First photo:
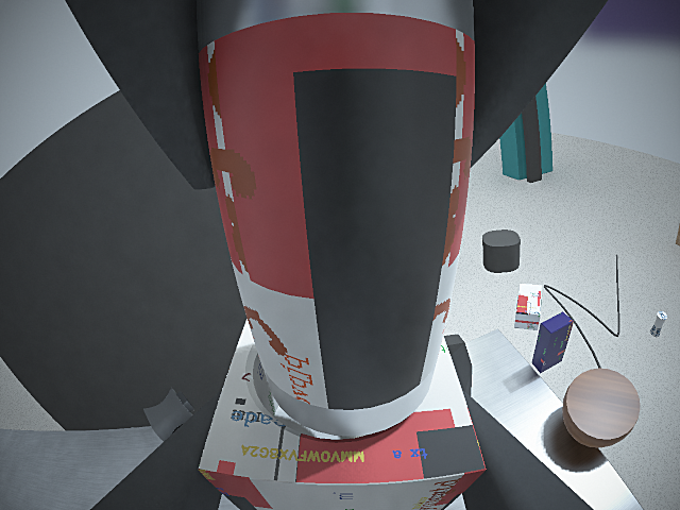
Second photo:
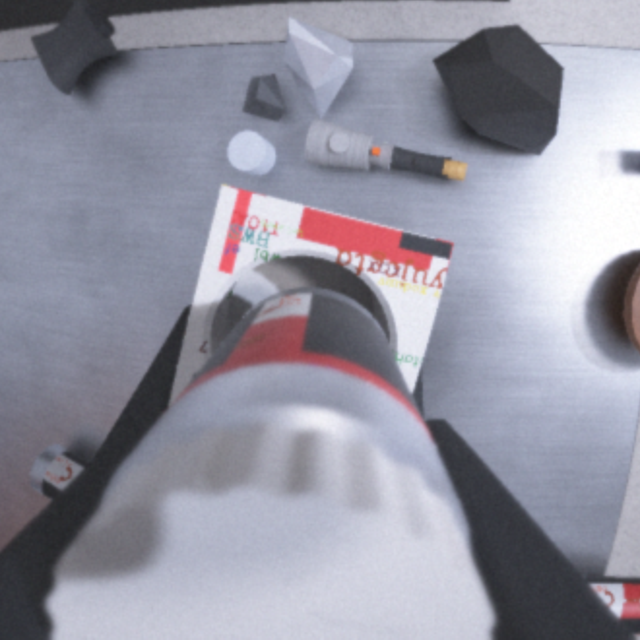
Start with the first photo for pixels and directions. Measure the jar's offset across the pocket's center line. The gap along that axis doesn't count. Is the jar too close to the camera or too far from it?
Too close

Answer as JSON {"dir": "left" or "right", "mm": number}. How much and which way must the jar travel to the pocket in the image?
{"dir": "left", "mm": 3.0}

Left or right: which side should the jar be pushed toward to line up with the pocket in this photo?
left

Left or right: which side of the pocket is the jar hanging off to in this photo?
right

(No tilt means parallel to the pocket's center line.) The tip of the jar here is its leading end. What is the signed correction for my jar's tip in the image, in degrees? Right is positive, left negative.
-2°

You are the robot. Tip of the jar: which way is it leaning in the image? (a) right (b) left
a
